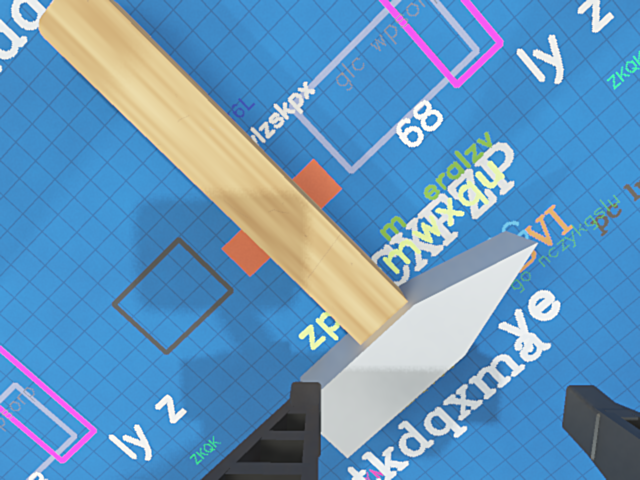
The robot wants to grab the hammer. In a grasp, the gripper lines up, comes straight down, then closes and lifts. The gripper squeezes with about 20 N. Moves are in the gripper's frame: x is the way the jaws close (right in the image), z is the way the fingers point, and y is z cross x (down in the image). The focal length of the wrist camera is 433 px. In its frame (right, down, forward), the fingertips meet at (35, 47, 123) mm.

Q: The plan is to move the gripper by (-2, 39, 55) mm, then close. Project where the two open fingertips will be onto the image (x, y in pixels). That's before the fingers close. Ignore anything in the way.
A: (315, 416) and (477, 418)

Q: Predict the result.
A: It slips out as the fingers close.

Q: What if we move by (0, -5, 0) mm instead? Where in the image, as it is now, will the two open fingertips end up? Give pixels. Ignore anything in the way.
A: (321, 387) and (565, 390)

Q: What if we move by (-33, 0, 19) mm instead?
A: (221, 371) and (431, 373)

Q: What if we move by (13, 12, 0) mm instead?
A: (366, 443) and (604, 445)

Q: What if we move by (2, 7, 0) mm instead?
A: (326, 426) and (565, 429)

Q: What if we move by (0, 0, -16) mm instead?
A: (321, 438) and (598, 441)
